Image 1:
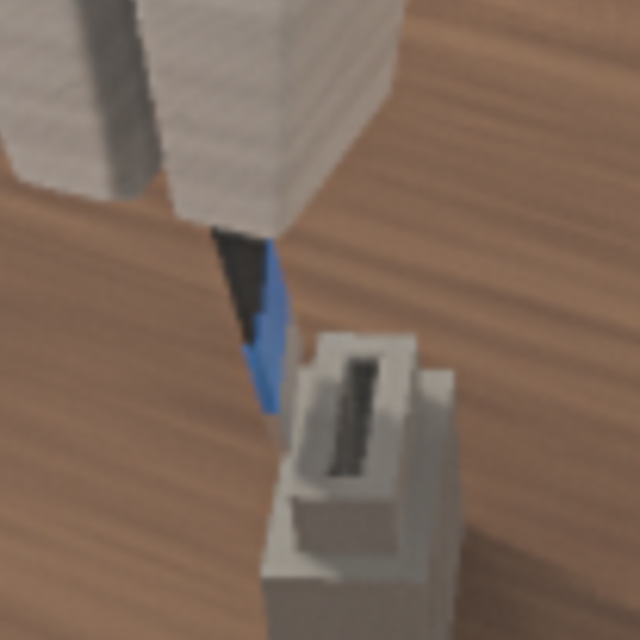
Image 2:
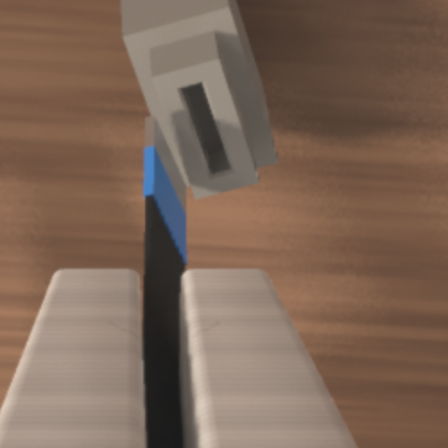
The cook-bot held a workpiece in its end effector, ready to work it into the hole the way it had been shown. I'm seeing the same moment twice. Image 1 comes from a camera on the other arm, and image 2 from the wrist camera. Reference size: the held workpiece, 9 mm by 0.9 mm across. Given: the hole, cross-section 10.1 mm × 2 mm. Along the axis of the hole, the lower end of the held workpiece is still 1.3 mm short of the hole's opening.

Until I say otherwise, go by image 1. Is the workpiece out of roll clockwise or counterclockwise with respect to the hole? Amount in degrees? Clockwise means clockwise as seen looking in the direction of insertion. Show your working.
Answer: Across its leading end, its midline runs from (281, 399) to (296, 398)
Matched to the hole, that would run from (282, 399) to (296, 398)
So it's rolled about 2° counterclockwise
Final answer: counterclockwise, 2°

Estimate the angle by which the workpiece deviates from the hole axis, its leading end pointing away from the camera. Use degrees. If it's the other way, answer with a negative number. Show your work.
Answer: If it were straight, the workpiece would be seen about 46° from end-on
It's seen about 42° from end-on
Its rear end leans 46 - 42 = 4° closer to the camera, so its leading end points farther from the camera
Final answer: 4

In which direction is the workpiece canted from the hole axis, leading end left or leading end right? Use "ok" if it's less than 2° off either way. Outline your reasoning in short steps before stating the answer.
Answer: Leading end at (289, 398)
10 mm back along its center line: (257, 291)
If it were straight, that would be at (274, 278)
The difference has a component of 18.1 px left
At about 16.68 px/mm, that's 18.1 / 16.68 = 1.1 mm
Its rear end leans asin(1.1 / 10) = 6° that way, so its leading end points right
Final answer: right

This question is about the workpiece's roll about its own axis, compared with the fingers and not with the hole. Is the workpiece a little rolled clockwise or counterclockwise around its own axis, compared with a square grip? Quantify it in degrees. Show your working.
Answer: Across its leading end, its midline runs from (281, 399) to (296, 398)
Square in the fingers, that would run from (282, 397) to (295, 400)
So it's rolled about 20° counterclockwise
Final answer: counterclockwise, 20°

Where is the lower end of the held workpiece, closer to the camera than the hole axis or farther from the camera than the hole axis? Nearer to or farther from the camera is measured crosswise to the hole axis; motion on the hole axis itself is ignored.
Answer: farther

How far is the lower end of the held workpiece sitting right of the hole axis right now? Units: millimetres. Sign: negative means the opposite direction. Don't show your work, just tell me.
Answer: -4.0

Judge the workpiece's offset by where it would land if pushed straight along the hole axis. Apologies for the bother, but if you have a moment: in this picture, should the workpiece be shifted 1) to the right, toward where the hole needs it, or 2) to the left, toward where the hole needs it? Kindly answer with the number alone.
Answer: 1
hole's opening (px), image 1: (355, 414)
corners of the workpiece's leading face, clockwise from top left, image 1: (287, 344), (301, 343), (290, 455), (276, 456)
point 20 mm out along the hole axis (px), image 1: (330, 166)
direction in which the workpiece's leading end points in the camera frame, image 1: [0.14, 0.68, 0.72]
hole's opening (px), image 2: (206, 131)
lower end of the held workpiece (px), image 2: (165, 151)
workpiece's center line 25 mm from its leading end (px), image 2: (165, 371)
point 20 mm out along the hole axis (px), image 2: (226, 274)
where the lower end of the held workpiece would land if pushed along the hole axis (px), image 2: (165, 143)
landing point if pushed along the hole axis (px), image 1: (290, 413)
